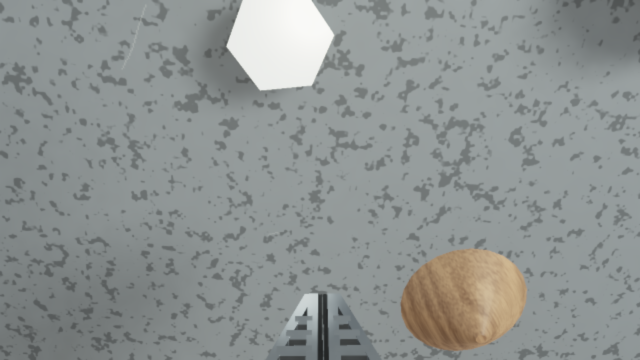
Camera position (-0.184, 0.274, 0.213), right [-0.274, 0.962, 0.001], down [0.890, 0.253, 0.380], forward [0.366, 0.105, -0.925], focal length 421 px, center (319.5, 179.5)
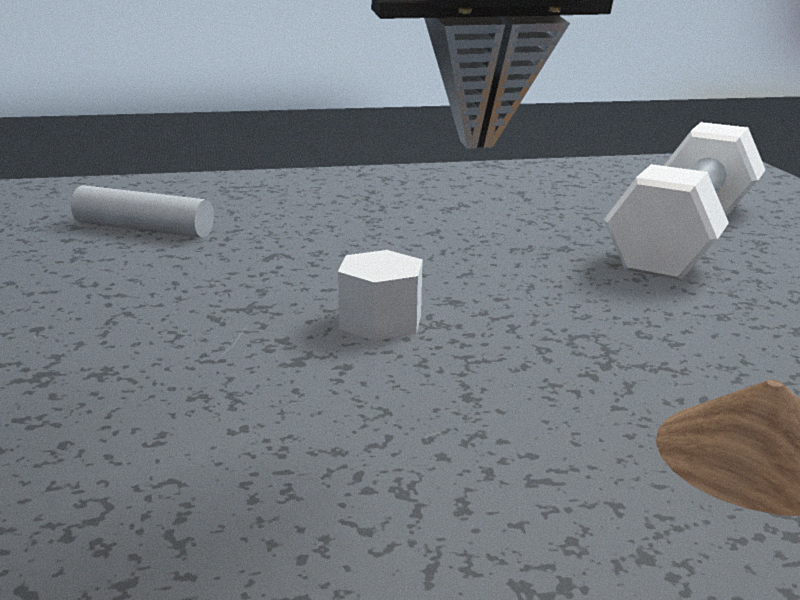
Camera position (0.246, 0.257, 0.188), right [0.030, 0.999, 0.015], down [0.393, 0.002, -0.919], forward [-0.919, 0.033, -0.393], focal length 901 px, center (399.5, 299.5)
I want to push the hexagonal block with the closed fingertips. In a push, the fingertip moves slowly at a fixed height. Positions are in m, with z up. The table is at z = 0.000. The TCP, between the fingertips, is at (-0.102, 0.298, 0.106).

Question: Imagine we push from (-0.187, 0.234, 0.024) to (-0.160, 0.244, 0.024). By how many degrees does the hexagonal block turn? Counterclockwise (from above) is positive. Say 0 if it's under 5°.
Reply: 38
